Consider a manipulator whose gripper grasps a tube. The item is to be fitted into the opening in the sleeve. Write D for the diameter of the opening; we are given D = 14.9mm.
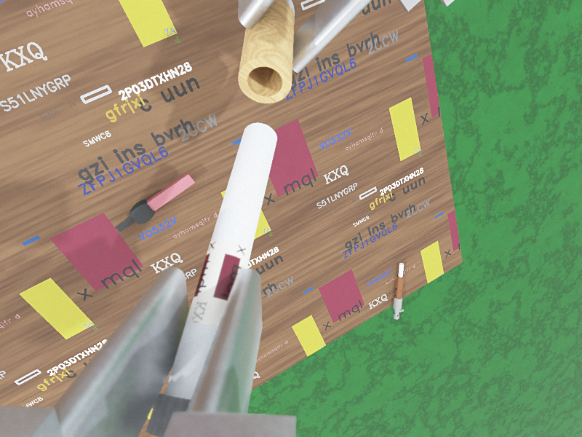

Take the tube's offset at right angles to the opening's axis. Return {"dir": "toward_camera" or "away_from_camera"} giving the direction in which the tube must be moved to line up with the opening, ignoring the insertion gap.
{"dir": "toward_camera"}
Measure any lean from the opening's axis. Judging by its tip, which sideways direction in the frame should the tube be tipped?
Left
